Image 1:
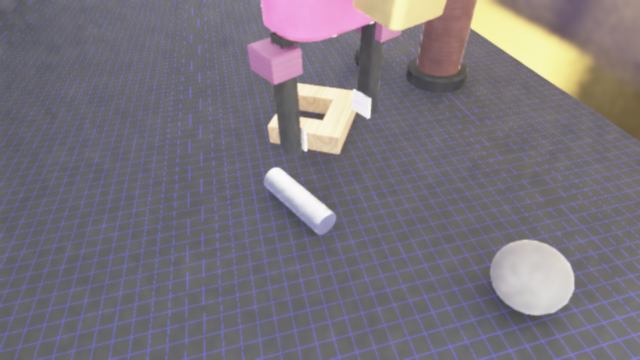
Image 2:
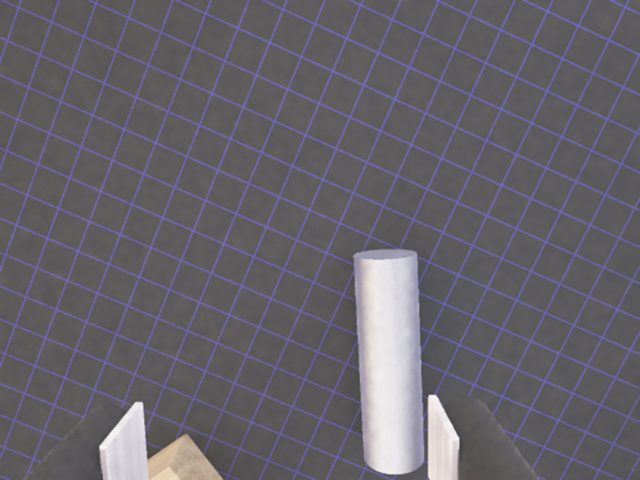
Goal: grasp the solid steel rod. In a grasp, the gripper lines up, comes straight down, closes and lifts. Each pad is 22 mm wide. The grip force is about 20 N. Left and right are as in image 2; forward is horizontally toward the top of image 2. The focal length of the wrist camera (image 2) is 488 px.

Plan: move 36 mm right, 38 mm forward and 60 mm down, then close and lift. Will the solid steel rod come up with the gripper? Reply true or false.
false
